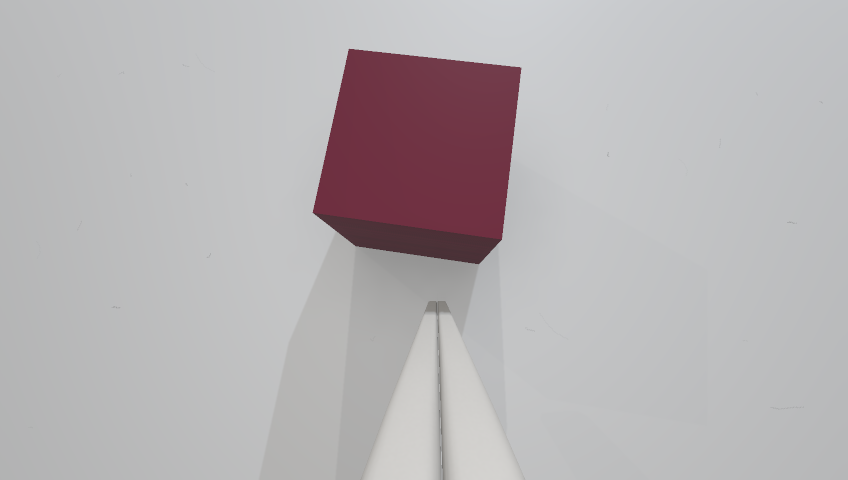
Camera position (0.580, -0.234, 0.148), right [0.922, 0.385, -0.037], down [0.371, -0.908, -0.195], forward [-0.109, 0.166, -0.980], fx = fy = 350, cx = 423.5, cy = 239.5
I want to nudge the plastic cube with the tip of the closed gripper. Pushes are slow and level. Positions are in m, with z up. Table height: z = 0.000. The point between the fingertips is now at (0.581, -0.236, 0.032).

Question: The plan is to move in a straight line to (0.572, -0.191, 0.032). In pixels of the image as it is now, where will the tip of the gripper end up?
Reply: (463, 183)

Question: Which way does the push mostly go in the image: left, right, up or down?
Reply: up

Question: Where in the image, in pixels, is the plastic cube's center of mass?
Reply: (423, 172)

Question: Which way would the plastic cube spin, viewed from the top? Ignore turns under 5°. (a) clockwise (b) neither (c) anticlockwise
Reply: c

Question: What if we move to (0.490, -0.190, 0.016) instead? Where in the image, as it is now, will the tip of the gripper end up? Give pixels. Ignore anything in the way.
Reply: (276, 125)

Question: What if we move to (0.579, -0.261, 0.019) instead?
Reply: (405, 383)

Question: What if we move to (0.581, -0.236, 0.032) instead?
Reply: (437, 317)

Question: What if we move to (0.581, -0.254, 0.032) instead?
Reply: (416, 368)

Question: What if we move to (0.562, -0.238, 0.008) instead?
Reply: (390, 301)

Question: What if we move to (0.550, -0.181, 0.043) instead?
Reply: (414, 119)

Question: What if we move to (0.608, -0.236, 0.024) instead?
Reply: (511, 347)
